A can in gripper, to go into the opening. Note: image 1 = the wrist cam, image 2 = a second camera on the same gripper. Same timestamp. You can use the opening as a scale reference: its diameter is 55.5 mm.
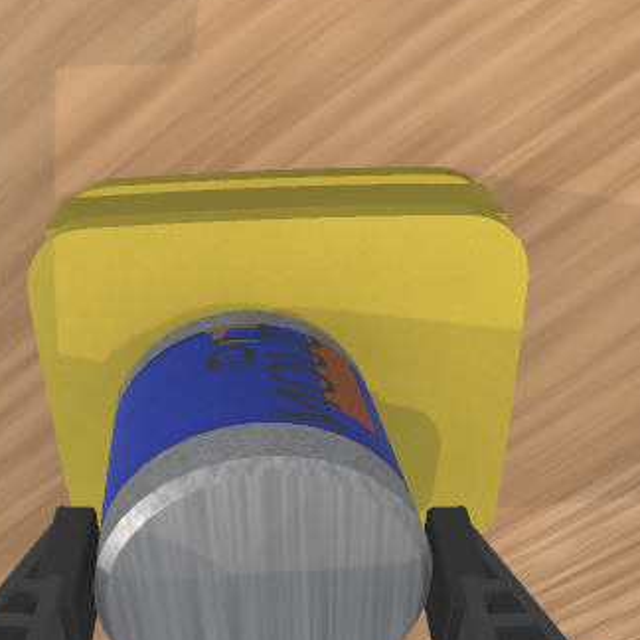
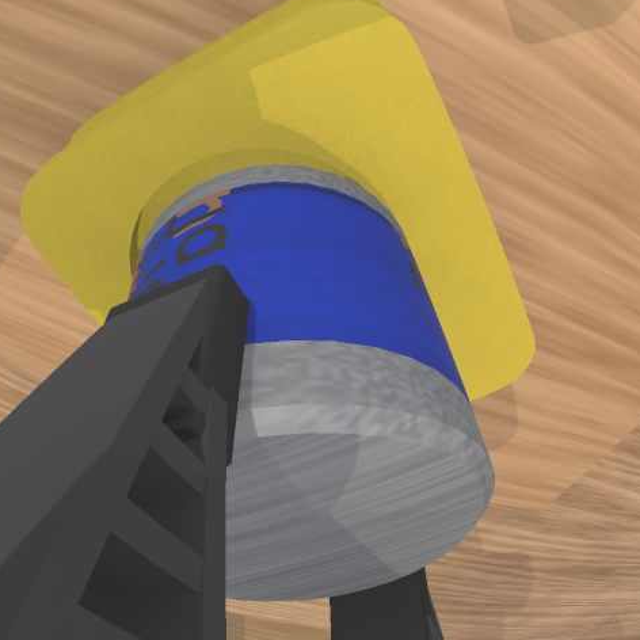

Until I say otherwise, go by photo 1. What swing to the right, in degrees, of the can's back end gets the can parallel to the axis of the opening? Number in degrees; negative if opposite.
-5
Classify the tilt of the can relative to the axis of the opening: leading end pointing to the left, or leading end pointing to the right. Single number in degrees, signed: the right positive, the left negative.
-5
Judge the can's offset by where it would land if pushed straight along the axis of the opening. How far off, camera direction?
3 mm too close to the camera.
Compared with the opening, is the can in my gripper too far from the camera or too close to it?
It's too close to the camera.
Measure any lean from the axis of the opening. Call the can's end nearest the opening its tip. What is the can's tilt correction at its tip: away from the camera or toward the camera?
The tip needs 3° toward the camera.
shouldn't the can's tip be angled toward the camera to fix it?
yes
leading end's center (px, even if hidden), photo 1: (243, 424)
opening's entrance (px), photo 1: (243, 425)
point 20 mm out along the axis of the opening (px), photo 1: (242, 482)
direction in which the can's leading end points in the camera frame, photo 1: [-0.08, -0.46, 0.89]
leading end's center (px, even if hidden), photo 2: (275, 282)
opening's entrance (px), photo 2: (262, 276)
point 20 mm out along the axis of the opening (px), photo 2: (256, 341)
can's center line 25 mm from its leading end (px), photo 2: (281, 379)
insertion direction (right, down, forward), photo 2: [-0.02, -0.50, 0.87]
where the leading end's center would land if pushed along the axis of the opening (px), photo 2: (276, 270)
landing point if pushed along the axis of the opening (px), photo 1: (243, 413)
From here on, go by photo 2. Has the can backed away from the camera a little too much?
No
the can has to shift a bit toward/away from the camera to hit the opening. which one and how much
away, 2 mm
